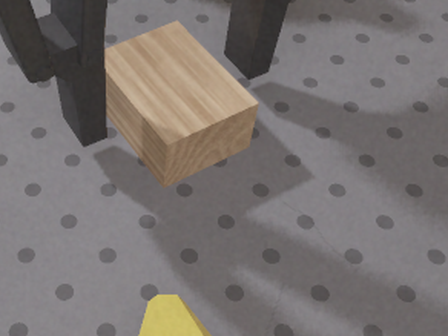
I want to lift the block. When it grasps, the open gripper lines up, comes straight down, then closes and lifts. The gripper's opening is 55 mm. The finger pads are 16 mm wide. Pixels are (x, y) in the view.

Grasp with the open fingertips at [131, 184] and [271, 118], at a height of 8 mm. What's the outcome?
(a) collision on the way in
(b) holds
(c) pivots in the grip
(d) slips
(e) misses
b
